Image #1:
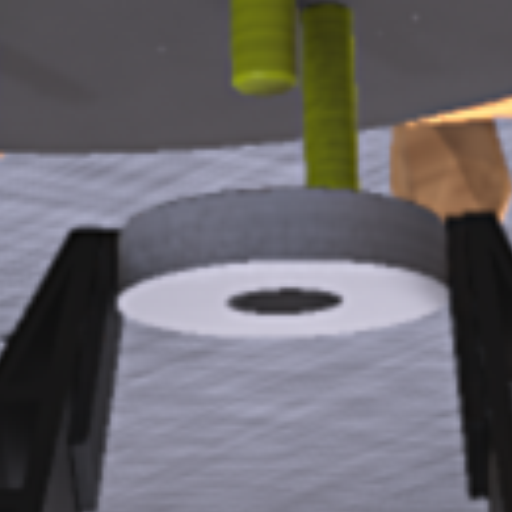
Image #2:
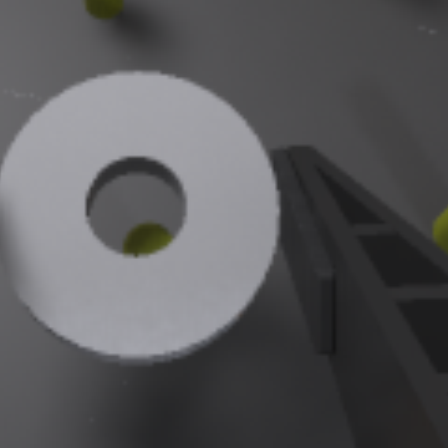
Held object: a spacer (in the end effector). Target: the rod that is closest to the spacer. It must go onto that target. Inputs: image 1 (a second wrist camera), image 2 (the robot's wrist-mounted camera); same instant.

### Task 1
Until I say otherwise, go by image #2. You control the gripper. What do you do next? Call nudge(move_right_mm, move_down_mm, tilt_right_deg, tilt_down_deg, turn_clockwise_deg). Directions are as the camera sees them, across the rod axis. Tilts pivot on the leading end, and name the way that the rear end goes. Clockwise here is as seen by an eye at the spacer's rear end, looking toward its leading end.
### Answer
nudge(1.4, -0.1, 0, 0, 0)
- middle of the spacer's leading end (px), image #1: [282, 232]
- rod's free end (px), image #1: [265, 87]
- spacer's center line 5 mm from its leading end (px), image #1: [283, 284]
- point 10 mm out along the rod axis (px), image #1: [267, 186]
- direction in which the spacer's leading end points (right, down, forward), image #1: [-0.03, -0.88, 0.47]
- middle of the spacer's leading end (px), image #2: [136, 220]
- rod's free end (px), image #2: [148, 247]
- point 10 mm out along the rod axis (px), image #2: [149, 228]
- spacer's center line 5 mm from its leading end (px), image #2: [136, 209]
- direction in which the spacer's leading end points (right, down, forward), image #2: [0.00, 0.46, 0.89]
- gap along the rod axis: 14.5 mm
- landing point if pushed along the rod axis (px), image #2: [137, 248]
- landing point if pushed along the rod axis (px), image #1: [279, 86]
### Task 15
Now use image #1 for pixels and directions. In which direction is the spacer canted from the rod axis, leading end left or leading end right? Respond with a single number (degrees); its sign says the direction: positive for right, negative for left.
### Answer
0
